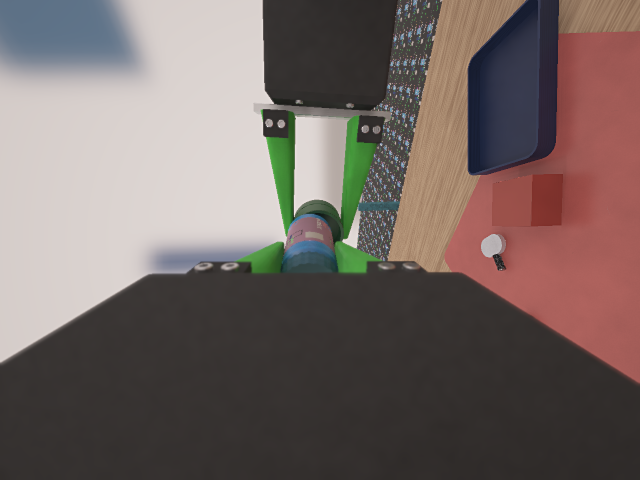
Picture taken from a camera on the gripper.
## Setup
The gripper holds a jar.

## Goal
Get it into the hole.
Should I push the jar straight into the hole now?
No. Move the jar 6.4 mm to the right and 2.1 mm further from the camera. Then push it straight in.
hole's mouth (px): (317, 235)
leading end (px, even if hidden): (309, 233)
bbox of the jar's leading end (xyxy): [291, 215, 328, 249]
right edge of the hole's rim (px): (341, 234)
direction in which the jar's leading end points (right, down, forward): [-0.04, -0.44, 0.90]
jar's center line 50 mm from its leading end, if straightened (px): (309, 266)
